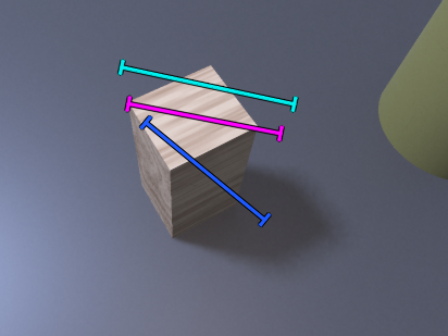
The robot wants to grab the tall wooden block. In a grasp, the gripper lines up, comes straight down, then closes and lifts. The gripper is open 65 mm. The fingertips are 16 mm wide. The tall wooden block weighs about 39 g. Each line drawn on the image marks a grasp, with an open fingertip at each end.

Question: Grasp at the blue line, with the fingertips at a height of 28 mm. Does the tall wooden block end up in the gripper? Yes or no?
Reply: Yes
